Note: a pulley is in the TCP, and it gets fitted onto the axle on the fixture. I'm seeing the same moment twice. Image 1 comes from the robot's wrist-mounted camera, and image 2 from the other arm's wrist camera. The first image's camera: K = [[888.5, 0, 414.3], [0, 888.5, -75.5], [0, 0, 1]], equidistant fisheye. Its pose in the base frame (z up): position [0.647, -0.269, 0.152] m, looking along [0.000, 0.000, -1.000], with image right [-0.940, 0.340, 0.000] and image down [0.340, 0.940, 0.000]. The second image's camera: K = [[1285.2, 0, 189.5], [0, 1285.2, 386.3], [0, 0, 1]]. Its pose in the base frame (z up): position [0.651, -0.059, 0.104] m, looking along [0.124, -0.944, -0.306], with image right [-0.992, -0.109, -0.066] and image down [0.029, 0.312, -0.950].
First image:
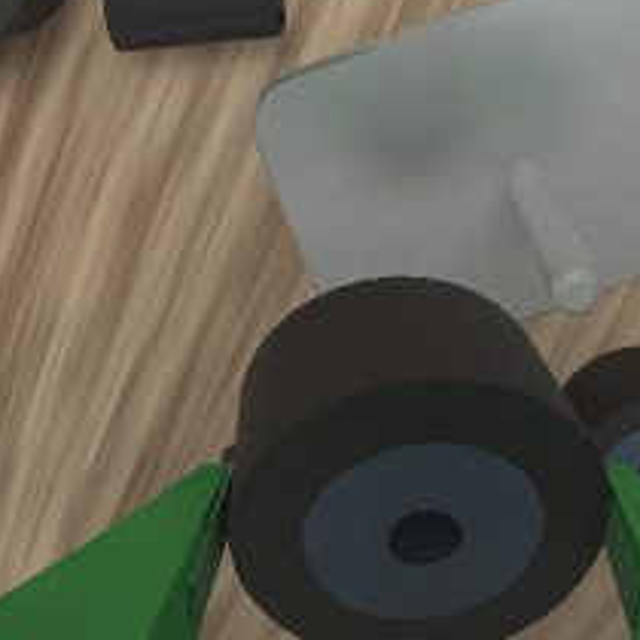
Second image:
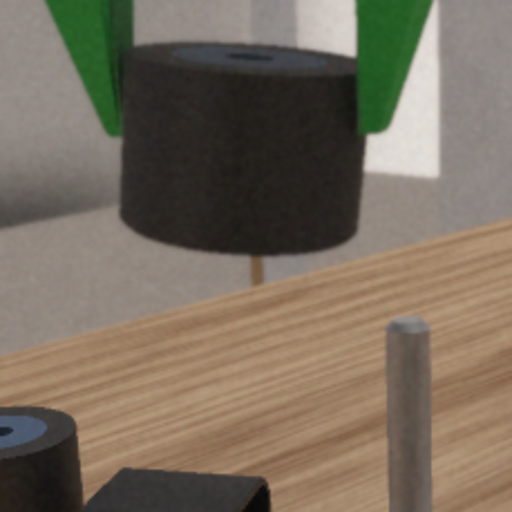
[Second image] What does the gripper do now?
Swing the pulley's tail end 7 degrees left and 3 degrees away from the camera, pivoting on its leading end. Shift the pulley 21 mm right and 1 mm towards the camera. Then slide it straight on.

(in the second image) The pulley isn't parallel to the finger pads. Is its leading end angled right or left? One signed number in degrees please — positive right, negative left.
-8
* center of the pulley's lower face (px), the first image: x=394, y=409
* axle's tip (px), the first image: x=578, y=296
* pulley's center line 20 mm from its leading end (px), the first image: x=422, y=528
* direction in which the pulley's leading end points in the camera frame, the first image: [-0.13, 0.00, 0.99]
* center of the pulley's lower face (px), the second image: x=238, y=225
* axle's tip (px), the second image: x=407, y=319
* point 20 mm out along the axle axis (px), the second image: x=405, y=165
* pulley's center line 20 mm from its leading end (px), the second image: x=249, y=68
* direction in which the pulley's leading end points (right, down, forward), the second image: [-0.05, 0.93, 0.36]
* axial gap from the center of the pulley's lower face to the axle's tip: 13 mm
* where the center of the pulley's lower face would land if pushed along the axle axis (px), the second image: x=243, y=323
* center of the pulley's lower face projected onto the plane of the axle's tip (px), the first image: x=396, y=351

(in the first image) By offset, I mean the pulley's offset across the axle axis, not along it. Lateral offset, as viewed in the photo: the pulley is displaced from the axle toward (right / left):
Left

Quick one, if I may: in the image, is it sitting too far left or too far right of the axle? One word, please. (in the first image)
left
